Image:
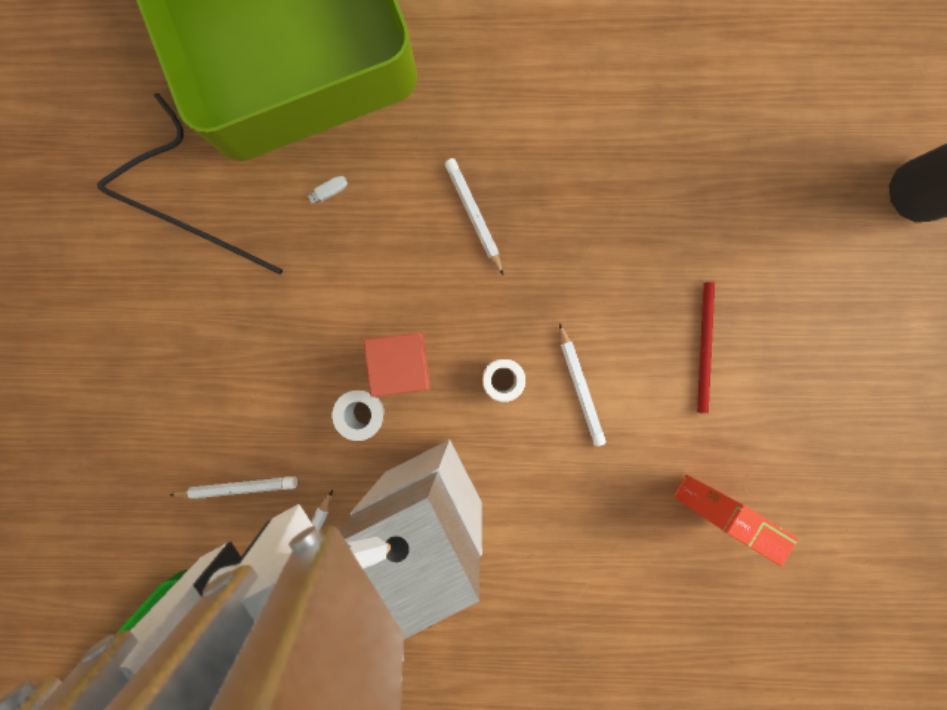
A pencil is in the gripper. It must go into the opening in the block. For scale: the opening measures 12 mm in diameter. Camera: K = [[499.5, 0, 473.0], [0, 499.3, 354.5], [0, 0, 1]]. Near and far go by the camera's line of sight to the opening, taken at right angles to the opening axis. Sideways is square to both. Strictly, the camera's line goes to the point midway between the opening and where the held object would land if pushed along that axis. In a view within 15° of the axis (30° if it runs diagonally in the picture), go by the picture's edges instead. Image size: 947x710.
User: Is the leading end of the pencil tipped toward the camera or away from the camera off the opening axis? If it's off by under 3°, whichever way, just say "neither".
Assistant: Away
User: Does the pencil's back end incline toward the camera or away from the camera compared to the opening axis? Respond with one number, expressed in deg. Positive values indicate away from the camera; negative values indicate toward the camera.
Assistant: -10.4
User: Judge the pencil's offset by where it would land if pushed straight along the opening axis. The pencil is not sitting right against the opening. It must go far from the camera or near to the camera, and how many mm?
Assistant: Far from the camera, by 17 mm.
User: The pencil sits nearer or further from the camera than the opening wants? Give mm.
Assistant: Nearer, 17 mm.
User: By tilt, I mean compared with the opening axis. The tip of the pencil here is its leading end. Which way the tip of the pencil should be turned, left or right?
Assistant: It should be turned to the left.
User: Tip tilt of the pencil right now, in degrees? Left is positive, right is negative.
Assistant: -13.9°
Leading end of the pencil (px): (390, 546)
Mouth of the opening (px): (396, 549)
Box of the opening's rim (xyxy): [383, 536, 409, 562]
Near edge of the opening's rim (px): (401, 537)
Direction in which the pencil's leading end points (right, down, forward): [0.16, 0.28, 0.95]
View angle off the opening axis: 22.1°
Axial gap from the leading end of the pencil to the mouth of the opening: 41 mm
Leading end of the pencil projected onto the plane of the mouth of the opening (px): (406, 513)
